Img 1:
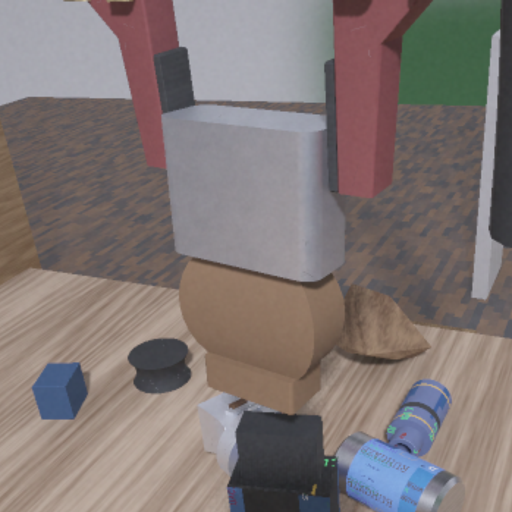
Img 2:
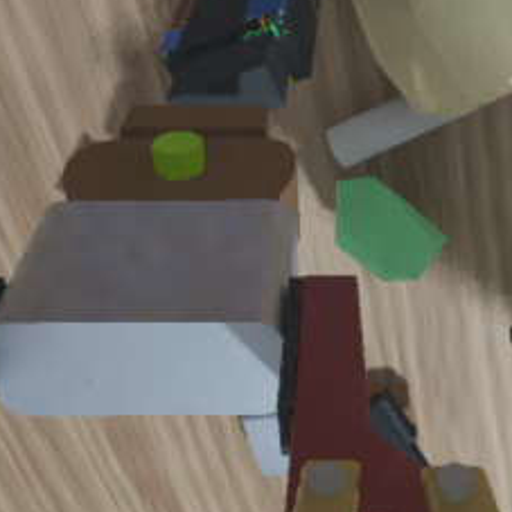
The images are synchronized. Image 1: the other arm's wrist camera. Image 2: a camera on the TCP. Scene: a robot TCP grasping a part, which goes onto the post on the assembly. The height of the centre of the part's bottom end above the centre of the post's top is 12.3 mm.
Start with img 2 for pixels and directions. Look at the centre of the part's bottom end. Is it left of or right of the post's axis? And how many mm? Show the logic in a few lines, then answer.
Leading end at (203, 138), post at (225, 103)
Gap along the axis ≈ 12.3 mm
Pushed straight on, it lands at (211, 109)
Its miss has a component of 11.7 px left
Scale that way ≈ 4.77 px/mm
Offset = 11.7 / 4.77 = 2.5 mm
Final answer: 2.5 mm left
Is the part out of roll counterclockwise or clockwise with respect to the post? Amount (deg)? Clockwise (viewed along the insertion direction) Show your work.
Across its leading end, its midline runs from (133, 138) to (272, 138)
Matched to the post, that would run from (141, 160) to (266, 115)
So it's rolled about 21° clockwise
Final answer: 21° clockwise
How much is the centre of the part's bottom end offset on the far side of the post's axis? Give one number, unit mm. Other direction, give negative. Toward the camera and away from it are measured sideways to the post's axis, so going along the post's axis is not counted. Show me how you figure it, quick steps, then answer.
Img 2: leading end at (203, 138), post at (225, 103)
Img 1: leading end at (263, 388), post at (278, 423)
Let g be the gap along the axis, d the offset away from img 2's camera, and s the offset to the right in img 2
s ≈ -2.4 mm
In img 2 it looks 8.1 mm out along the axis: 0.5 g + 0.87 d + 0.01 s = 8.1
In img 1 it looks 10.2 mm out along the axis: 0.8 g - 0.35 d - 0.49 s = 10.2
Solving: g = 12.3 mm, d = 2.3 mm
Final answer: 2.3
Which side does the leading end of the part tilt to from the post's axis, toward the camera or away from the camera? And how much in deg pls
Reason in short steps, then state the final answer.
Leading end at (203, 138)
50 mm back along its center line: (162, 282)
If it were straight, that would be at (158, 295)
The difference has a component of 13.6 px toward the camera
At about 4.62 px/mm, that's 13.6 / 4.62 = 2.9 mm
Its rear end leans asin(2.9 / 50) = 3° that way, so its leading end points away from the camera
Final answer: 3° away
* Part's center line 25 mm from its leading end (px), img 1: (259, 305)
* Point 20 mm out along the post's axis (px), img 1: (273, 364)
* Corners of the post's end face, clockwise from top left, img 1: (244, 410), (322, 415), (316, 438), (235, 432)
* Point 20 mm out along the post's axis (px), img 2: (212, 152)
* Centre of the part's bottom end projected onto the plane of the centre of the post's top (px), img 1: (267, 423)
